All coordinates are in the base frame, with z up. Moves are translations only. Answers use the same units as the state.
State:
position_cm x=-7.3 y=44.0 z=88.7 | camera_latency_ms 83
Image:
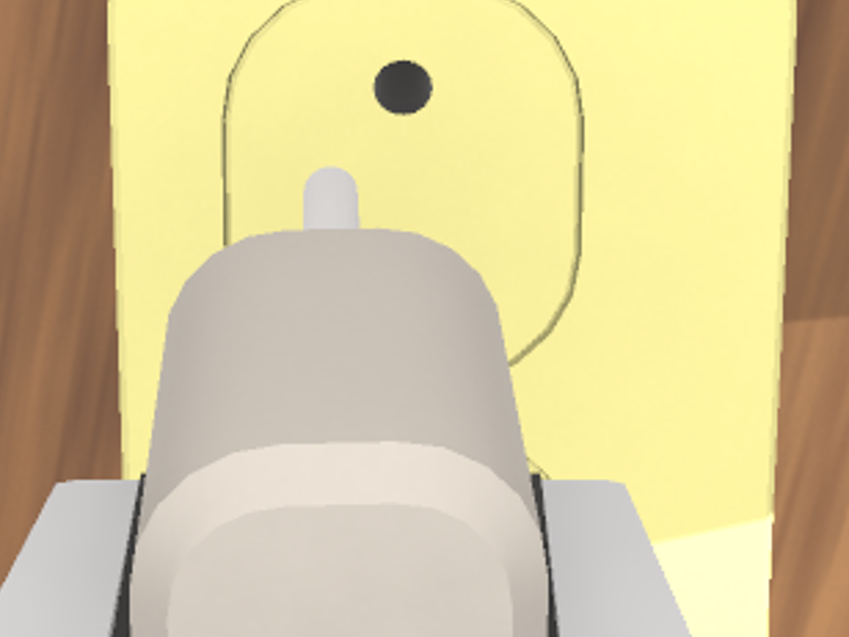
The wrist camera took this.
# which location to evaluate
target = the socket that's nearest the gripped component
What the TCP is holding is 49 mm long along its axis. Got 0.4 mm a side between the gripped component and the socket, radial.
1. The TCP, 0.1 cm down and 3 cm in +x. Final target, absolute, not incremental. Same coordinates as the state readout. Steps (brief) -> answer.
Now at x=-7.3 y=44.0 z=88.7
Move by x=3.0 y=0.0 z=-0.1
x: -7.3 + 3.0 = -4.3
y: 44.0 + 0.0 = 44.0
z: 88.7 - 0.1 = 88.6
So: x=-4.3 y=44.0 z=88.6
